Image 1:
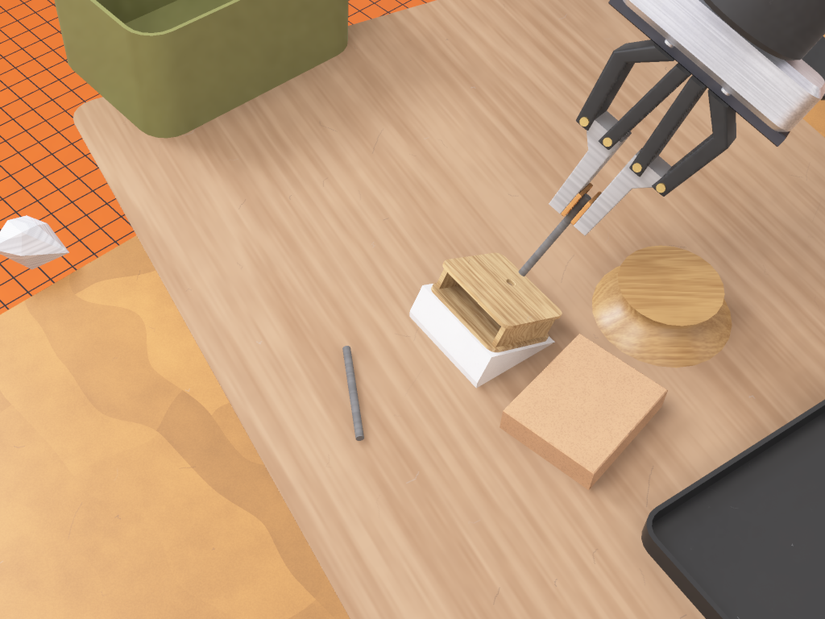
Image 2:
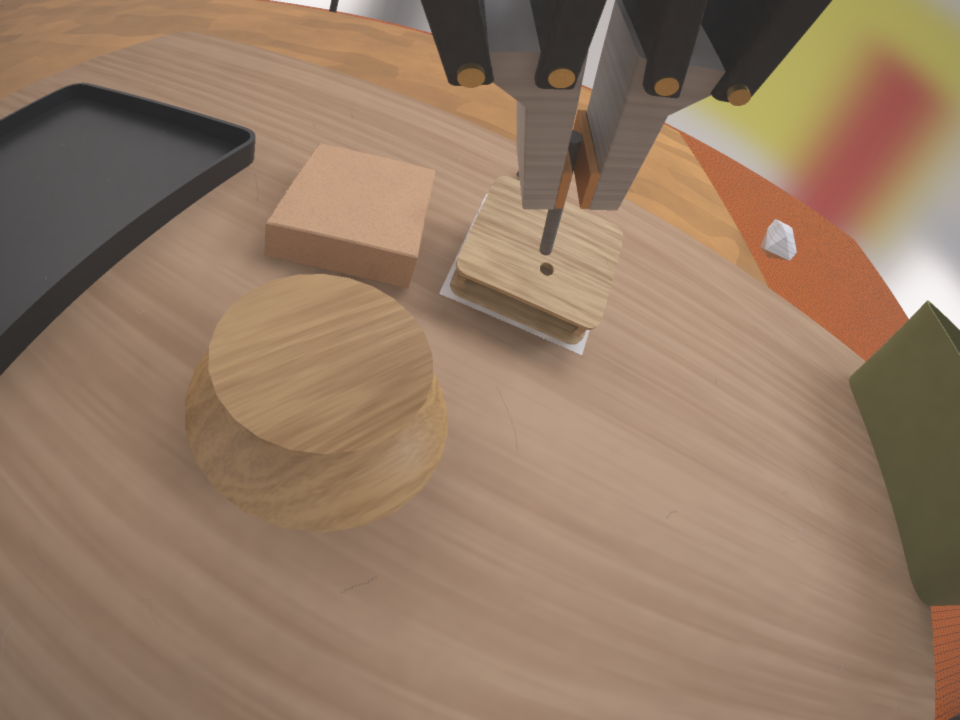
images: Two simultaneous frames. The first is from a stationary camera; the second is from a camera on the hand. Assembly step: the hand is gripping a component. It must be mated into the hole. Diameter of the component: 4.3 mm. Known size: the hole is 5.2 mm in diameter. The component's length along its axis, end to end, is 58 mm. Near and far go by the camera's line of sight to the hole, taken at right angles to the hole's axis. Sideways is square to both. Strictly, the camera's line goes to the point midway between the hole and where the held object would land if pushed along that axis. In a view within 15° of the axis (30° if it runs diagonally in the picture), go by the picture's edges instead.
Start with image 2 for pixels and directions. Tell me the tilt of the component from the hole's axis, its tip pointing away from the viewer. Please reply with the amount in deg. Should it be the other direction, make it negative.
7
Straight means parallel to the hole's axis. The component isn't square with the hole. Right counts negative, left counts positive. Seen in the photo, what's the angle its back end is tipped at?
8°
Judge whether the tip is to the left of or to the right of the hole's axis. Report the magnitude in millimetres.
left, 4 mm
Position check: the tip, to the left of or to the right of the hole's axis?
left
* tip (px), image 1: (521, 273)
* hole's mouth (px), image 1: (510, 282)
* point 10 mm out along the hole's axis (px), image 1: (518, 267)
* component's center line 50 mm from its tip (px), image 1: (578, 207)
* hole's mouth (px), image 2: (546, 269)
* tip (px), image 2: (545, 250)
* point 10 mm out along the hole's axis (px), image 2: (555, 255)
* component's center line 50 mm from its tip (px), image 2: (568, 156)
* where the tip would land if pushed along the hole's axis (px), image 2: (537, 262)
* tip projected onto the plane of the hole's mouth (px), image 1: (514, 287)
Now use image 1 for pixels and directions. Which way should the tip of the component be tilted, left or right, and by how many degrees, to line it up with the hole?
Right, 11 degrees
